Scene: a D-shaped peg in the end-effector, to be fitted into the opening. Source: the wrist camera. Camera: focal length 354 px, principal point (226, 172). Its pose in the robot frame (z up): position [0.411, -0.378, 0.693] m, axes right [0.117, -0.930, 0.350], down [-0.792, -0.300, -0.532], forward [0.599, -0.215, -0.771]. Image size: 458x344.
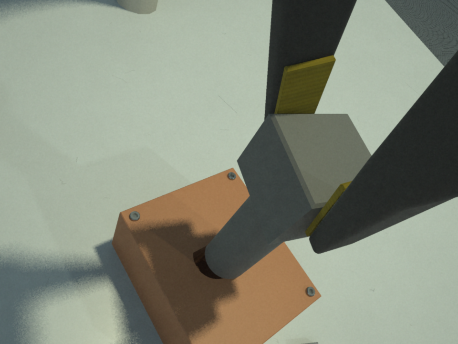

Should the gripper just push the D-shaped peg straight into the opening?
Not yet. Twist the D-shaped peg 16° counterclockwise, as seen from its top. Shift the D-shaped peg 5.2 mm left and 0.6 mm up in the image. Then guide it straight in.
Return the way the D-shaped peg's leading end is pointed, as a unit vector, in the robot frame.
[0.01, 0.01, -1.00]
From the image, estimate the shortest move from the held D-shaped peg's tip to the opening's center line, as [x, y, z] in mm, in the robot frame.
[-0.1, 5.2, 0.0]
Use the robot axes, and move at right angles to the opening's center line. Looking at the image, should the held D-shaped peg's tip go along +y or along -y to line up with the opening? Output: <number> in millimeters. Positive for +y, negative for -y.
+5.2
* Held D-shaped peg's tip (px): (226, 255)
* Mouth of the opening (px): (215, 255)
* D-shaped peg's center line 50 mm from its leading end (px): (269, 214)
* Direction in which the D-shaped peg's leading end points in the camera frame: [-0.36, 0.52, 0.77]
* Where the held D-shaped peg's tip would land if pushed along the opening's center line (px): (224, 258)
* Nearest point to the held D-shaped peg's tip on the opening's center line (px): (217, 253)
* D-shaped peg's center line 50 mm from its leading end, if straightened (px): (269, 213)
